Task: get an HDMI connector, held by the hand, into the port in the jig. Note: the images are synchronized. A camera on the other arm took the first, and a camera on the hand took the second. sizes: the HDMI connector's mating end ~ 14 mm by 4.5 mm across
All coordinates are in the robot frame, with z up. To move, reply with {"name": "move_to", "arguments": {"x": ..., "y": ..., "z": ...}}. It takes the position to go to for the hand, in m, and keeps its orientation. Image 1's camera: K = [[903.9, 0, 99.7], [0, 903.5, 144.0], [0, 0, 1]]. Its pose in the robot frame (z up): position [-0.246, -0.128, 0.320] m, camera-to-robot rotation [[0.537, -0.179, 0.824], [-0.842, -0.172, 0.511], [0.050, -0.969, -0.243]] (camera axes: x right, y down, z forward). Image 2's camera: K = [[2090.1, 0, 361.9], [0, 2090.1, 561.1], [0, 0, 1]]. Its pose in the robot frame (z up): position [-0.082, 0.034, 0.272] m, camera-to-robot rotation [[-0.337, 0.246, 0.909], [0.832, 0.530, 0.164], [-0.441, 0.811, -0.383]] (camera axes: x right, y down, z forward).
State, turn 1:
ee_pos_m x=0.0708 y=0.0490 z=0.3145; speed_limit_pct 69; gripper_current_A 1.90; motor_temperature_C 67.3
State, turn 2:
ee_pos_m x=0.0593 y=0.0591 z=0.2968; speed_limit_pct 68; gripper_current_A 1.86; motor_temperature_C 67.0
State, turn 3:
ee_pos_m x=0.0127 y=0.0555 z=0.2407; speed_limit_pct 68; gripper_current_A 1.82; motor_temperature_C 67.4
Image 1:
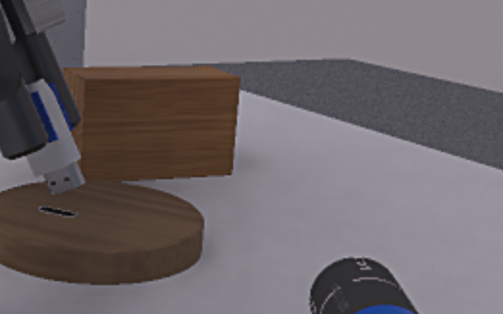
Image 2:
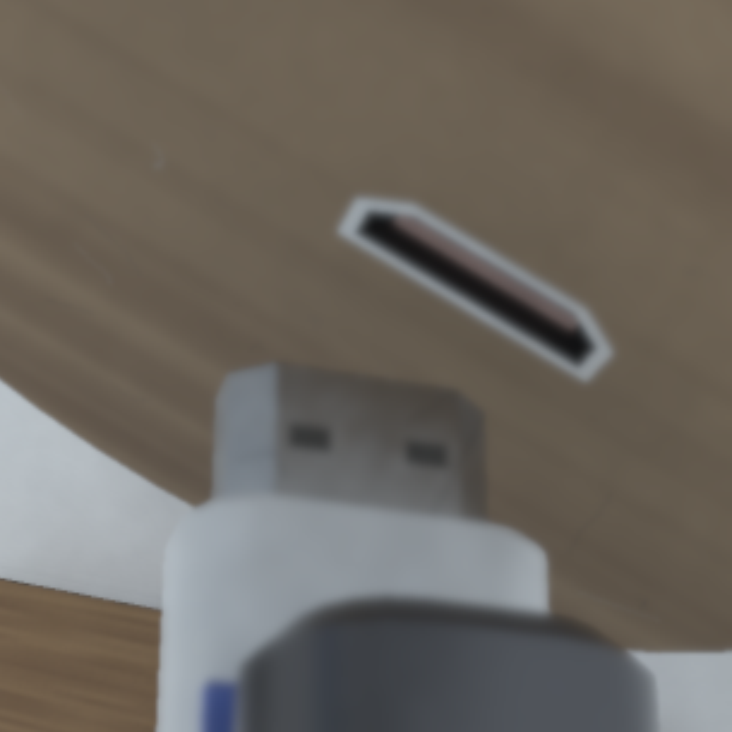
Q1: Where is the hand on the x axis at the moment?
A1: 0.0127

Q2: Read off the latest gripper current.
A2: 1.82 A
